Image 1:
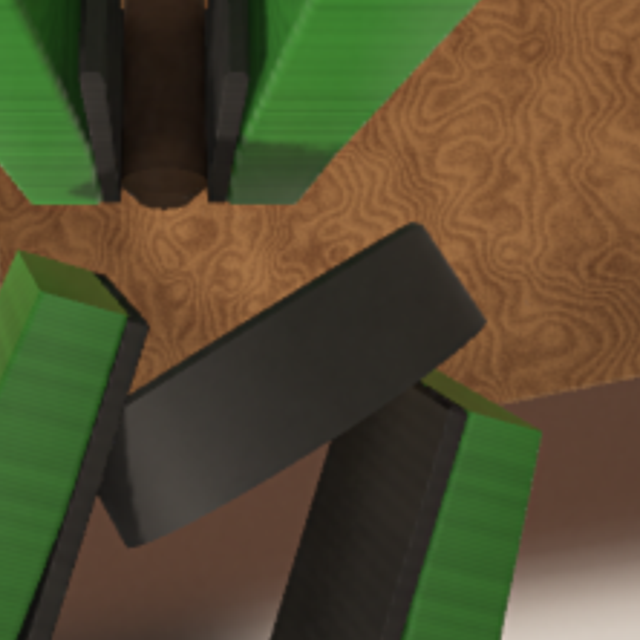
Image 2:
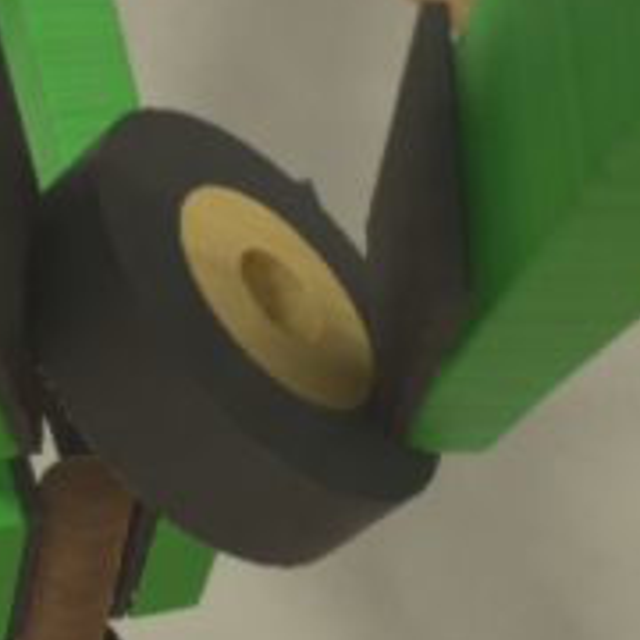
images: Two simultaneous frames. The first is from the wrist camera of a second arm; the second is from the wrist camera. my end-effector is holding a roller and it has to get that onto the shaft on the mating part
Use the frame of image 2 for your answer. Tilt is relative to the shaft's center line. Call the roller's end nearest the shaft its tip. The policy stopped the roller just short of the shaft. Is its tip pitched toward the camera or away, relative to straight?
Its tip is pitched toward the camera.
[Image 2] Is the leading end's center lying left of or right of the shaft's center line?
right
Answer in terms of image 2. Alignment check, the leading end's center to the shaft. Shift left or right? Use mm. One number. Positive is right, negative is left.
-7.4
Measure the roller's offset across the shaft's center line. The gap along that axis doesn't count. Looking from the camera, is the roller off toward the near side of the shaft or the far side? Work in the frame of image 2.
Far side
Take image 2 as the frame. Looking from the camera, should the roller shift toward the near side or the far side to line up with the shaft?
Near side
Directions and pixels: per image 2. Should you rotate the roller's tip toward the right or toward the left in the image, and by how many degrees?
Toward the right, 32°
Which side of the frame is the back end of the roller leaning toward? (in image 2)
Right
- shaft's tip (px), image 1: (164, 201)
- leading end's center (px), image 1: (243, 326)
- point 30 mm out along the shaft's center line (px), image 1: (164, 487)
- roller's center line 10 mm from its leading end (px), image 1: (295, 411)
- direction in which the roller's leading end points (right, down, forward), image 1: [-0.52, -0.83, 0.23]
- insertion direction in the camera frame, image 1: [0.00, -0.91, 0.42]
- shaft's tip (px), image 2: (88, 478)
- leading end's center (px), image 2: (191, 368)
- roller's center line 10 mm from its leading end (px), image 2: (265, 308)
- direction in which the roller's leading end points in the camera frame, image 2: [-0.68, 0.56, 0.47]
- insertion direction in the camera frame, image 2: [-0.18, 0.72, 0.67]
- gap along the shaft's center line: 14.0 mm
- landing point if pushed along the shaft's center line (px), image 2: (167, 465)
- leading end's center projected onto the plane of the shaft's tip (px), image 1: (239, 200)
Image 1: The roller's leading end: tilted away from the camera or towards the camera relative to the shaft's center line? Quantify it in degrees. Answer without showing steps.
11° towards
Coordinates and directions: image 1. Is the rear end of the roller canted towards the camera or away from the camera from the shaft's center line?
away
